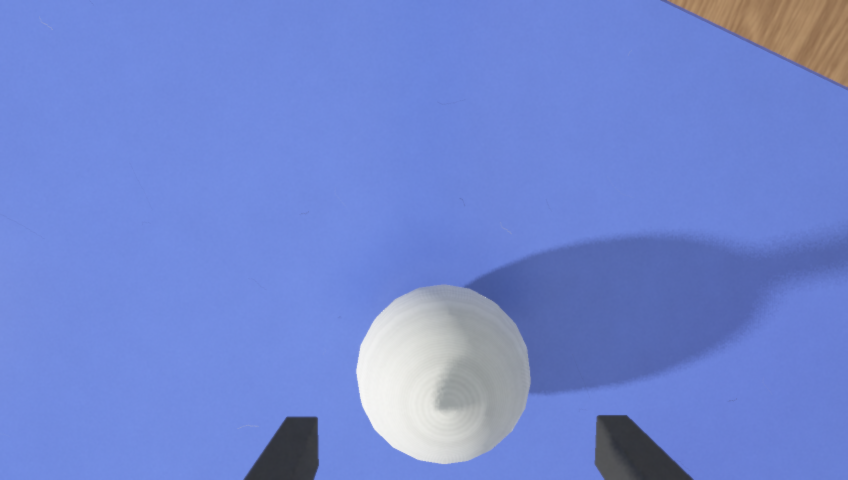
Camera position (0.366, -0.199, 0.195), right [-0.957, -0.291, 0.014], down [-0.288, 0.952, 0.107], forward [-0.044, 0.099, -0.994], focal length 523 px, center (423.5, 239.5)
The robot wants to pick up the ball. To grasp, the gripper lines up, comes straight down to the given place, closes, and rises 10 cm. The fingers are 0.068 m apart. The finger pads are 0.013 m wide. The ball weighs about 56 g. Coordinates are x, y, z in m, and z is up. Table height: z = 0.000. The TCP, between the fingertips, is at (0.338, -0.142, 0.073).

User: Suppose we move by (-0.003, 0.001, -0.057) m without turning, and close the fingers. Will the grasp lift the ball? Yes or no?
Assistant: Yes
